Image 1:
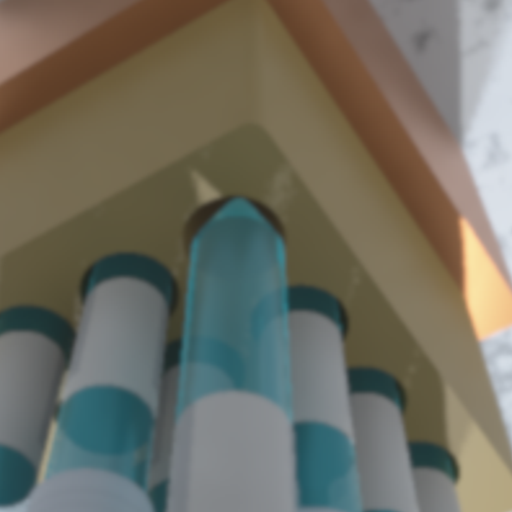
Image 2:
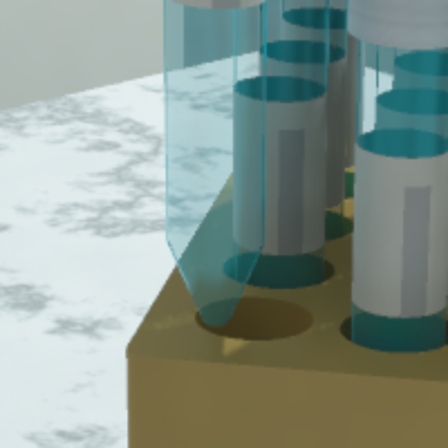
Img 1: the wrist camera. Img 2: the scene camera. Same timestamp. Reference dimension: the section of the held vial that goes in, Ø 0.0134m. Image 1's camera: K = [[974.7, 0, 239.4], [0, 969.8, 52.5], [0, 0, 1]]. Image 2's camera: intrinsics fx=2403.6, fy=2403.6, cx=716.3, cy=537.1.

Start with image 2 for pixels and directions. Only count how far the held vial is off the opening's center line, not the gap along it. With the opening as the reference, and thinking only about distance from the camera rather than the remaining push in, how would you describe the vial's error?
Closer to the camera than the target
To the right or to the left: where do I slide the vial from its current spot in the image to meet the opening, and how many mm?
To the right, 5.4 mm
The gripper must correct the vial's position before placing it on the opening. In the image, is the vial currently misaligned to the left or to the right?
To the left
